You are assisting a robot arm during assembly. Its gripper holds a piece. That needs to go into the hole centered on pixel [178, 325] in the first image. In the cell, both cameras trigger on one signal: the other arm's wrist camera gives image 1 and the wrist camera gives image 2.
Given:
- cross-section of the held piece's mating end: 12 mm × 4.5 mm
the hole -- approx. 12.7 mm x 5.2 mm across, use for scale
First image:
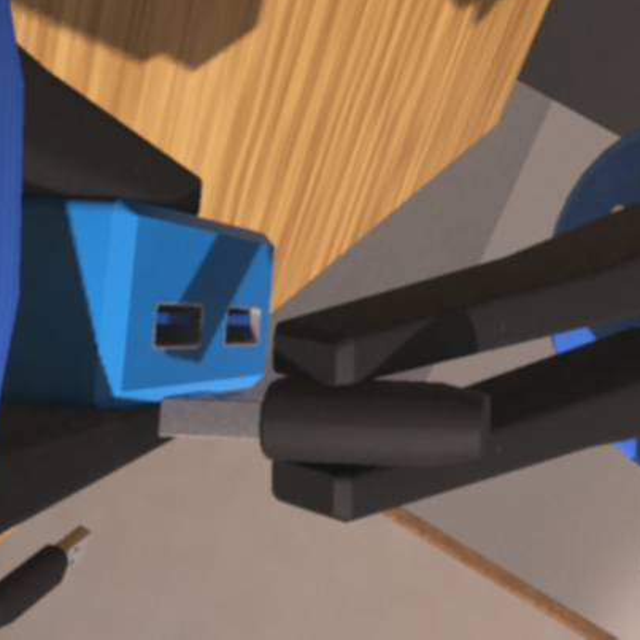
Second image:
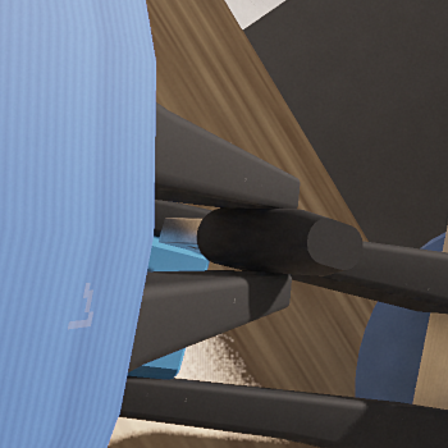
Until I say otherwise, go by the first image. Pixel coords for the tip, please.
(179, 411)
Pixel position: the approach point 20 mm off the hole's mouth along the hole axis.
(331, 333)
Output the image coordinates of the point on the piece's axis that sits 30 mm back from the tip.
(426, 423)
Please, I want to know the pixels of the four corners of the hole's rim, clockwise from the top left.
(157, 304), (201, 306), (198, 345), (153, 347)
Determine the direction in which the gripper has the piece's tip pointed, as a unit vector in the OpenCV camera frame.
[-1.00, -0.04, 0.02]
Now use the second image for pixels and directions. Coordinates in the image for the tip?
(191, 238)
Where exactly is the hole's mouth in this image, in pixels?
(131, 286)
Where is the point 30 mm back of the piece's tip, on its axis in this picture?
(305, 243)
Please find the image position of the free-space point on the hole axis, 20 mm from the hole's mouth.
(208, 293)
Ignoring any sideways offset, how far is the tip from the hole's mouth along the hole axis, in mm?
3.8 mm
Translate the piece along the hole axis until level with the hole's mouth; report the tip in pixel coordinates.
(178, 237)
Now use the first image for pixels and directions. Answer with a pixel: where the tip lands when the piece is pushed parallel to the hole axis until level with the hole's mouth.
(148, 410)
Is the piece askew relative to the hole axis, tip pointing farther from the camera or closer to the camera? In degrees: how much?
Closer, 3°
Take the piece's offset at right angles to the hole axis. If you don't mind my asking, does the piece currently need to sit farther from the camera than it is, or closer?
farther
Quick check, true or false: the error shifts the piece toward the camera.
True
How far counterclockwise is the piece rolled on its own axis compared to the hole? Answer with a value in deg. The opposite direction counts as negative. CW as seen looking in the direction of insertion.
0
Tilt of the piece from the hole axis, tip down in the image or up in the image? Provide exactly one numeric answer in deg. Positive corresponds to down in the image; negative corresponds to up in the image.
1
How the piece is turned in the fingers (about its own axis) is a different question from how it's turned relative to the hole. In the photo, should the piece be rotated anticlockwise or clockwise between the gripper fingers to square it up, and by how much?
It should be rotated 11° anticlockwise between the fingers.
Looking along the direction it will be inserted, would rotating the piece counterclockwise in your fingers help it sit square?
Yes
